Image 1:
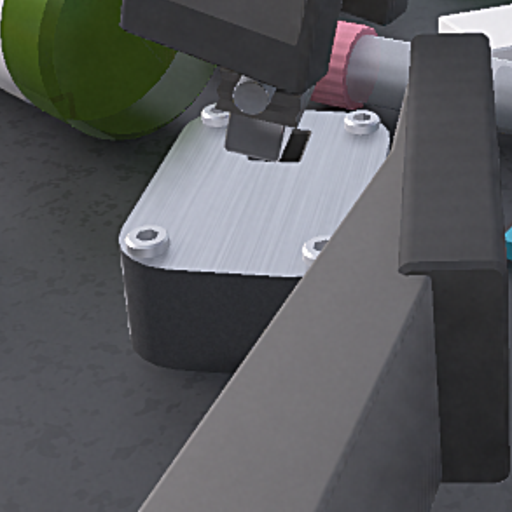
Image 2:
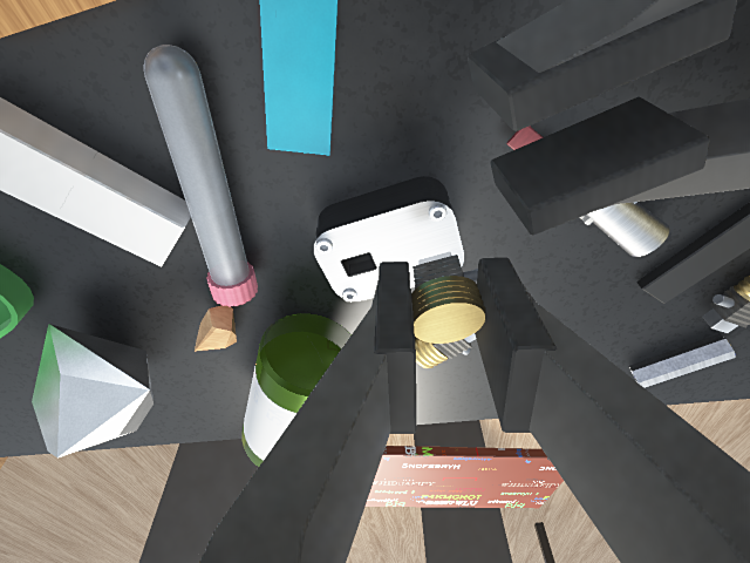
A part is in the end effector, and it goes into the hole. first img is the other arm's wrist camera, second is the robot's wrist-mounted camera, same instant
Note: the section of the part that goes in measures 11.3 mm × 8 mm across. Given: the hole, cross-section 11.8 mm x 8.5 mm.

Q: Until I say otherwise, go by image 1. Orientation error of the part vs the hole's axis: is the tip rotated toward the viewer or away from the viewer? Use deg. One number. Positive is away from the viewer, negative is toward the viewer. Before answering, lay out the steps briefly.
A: If it were straight, the part would be seen about 63° from end-on
It's seen about 60° from end-on
Its rear end leans 63 - 60 = 3° toward the viewer, so its tip points away from the viewer
Answer: 3
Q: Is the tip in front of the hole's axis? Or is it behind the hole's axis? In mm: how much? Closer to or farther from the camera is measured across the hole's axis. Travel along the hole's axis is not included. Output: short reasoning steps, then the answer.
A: Image 1: tip at [259, 139], hole at [280, 144]
Image 2: tip at [436, 265], hole at [358, 265]
Let g be the gap along the axis, d the offset away from image 1's camera, and s the offset to the right in image 1
s ≈ -3.2 mm
In image 1 it looks 0.9 mm out along the axis: 0.89 g + 0.46 d = 0.9
In image 2 it looks 26.5 mm across the axis (right is positive): -0.83 d - 0.55 s = 26.5
Solving: g = 16.4 mm, d = -29.8 mm
Answer: in front, 29.8 mm
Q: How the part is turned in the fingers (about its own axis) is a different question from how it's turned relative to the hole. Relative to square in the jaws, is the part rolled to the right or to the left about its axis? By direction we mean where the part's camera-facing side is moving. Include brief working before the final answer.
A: Across its tip, its midline runs from [233, 133] to [284, 145]
Square in the fingers, that would run from [236, 130] to [282, 148]
So it's rolled about 15° to the right
Answer: right
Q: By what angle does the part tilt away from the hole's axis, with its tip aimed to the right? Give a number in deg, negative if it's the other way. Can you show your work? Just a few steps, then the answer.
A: Tip at [259, 139]
10 mm back along its center line: [270, 78]
If it were straight, that would be at [256, 76]
The difference has a component of 14.0 px to the right
At about 7.18 px/mm, that's 14.0 / 7.18 = 1.9 mm
Its rear end leans asin(1.9 / 10) = 11° that way, so its tip points to the left
Answer: -11
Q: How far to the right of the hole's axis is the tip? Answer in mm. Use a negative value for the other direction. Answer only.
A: -3.2
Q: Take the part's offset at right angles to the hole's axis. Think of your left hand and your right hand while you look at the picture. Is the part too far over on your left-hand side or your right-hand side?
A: It's too far over on the left-hand side.
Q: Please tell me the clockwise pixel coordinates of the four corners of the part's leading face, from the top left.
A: [242, 116], [292, 128], [277, 163], [224, 150]
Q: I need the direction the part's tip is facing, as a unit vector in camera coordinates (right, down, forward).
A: [-0.21, 0.88, 0.43]
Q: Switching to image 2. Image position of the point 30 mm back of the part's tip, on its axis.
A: [446, 315]
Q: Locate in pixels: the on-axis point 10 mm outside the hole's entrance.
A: [358, 282]
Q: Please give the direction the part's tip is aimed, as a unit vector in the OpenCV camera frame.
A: [0.04, -0.51, 0.86]
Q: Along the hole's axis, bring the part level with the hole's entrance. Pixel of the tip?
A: [430, 237]
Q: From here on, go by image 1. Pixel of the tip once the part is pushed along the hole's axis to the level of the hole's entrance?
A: [264, 235]
